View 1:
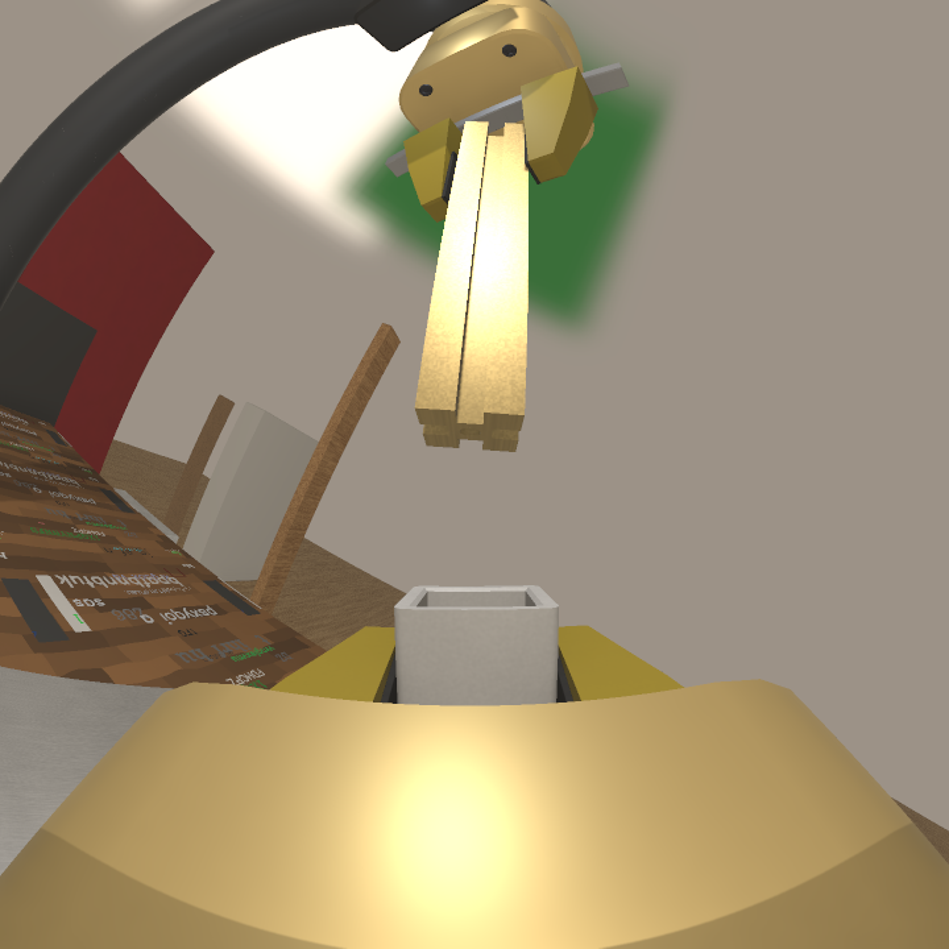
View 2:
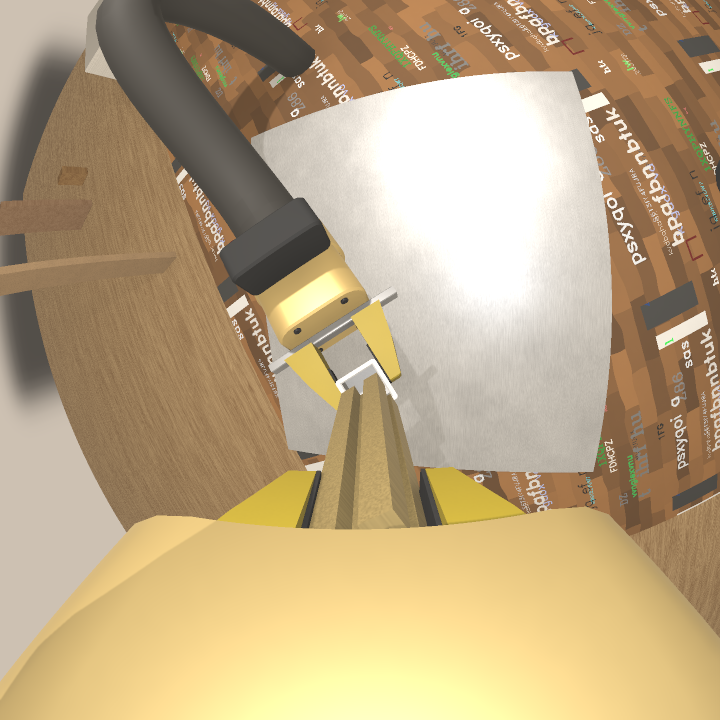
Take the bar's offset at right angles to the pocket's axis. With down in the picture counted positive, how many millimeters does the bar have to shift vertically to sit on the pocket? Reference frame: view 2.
-1.8 mm
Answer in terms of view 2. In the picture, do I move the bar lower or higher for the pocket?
Move it higher in the picture.
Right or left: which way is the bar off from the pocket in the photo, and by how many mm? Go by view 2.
Right, 2.4 mm
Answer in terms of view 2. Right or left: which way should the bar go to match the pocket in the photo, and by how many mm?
Left, 2.4 mm
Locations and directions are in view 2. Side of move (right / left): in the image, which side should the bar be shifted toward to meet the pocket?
Left
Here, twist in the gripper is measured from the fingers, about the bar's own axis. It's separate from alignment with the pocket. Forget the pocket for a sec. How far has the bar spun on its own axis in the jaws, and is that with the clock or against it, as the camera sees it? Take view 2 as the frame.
30.4 degrees against the clock
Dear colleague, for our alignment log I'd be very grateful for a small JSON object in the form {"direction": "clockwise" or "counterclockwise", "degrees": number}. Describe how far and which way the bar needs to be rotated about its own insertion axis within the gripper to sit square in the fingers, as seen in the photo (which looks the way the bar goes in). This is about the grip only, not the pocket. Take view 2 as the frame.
{"direction": "clockwise", "degrees": 30.4}
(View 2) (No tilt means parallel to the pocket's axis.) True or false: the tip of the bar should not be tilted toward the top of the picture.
True
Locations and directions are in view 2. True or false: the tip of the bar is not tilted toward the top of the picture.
False
